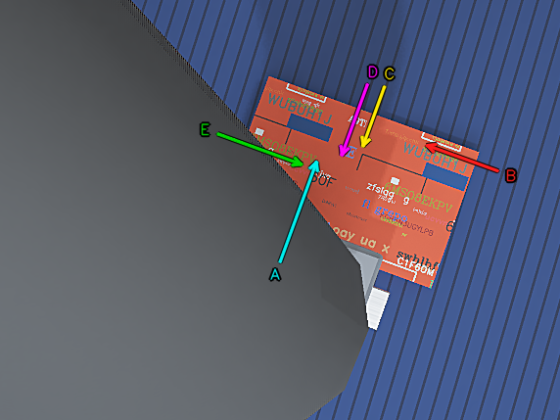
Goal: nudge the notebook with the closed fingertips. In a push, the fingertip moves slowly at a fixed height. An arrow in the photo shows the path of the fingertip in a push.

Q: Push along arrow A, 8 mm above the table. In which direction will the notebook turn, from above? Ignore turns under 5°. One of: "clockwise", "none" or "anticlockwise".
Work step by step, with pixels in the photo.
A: The push goes from (280, 261) to (316, 162).
In the photo, it goes mostly up.
The center of mass is at (348, 182).
The push's line passes left of the center of mass.
Pushing up, left of the center of mass, turns it clockwise.
Answer: clockwise
